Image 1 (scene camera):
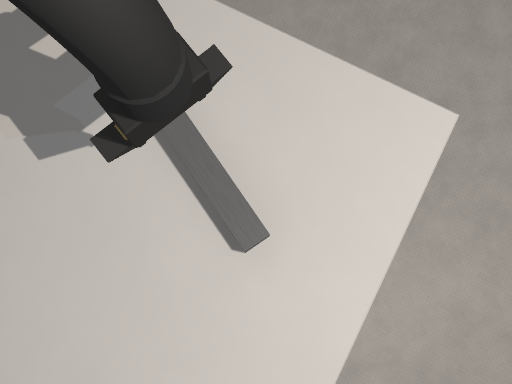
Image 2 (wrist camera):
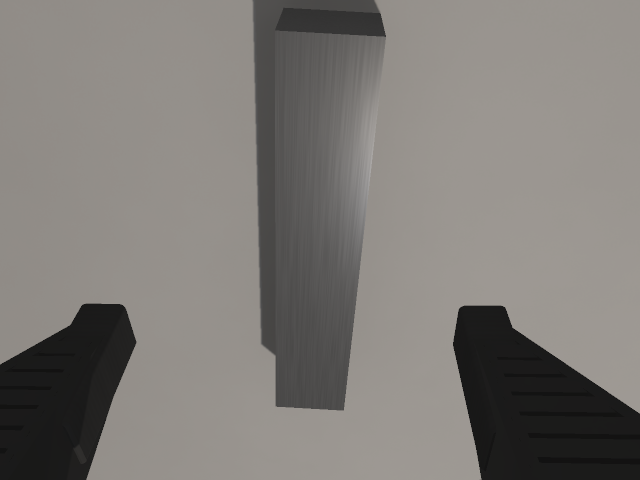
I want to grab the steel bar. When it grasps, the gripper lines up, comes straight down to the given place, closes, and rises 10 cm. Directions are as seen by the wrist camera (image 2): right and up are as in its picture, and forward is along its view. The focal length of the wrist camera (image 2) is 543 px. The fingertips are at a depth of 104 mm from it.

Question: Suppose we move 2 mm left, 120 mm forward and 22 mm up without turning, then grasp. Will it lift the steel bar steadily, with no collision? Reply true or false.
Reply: true

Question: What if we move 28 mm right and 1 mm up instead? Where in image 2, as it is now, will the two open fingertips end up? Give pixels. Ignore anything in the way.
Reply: (277, 316) and (604, 318)
